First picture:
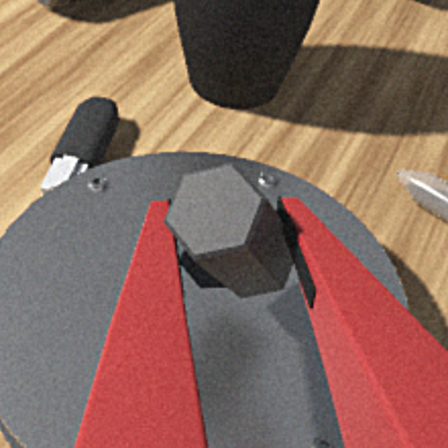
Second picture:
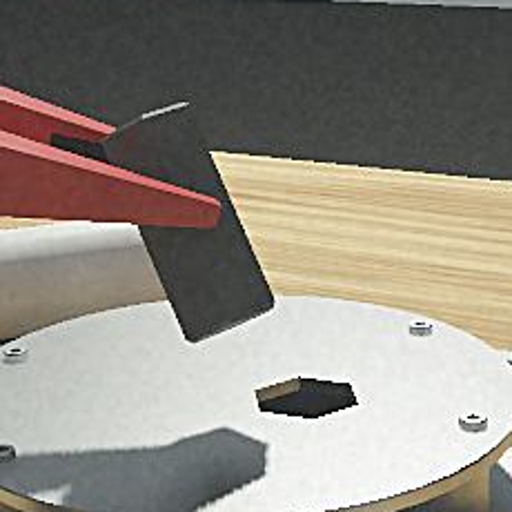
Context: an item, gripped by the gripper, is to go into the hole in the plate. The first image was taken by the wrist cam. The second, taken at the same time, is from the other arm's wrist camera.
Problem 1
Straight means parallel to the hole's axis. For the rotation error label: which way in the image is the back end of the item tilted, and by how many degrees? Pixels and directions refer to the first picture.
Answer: Left, 15.6°
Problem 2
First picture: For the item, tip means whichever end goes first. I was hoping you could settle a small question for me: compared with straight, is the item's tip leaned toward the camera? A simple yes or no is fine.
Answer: No
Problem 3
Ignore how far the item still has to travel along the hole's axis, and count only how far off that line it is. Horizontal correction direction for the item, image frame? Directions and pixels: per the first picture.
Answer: left
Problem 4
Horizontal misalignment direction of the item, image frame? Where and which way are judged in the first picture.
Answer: right
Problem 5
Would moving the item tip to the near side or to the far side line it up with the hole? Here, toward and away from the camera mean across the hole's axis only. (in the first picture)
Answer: Far side
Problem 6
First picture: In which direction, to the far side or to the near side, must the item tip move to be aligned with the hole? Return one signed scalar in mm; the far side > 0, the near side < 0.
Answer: 11.8
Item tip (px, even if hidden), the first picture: (257, 259)
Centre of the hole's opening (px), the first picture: (217, 259)
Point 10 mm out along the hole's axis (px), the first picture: (221, 237)
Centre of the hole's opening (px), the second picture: (305, 397)
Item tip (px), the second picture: (233, 325)
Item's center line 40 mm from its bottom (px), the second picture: (151, 139)
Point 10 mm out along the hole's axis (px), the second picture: (303, 350)
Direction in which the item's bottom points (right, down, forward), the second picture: [0.39, 0.90, -0.16]
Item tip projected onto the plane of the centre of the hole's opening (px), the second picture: (237, 414)
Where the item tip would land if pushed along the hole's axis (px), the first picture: (247, 299)
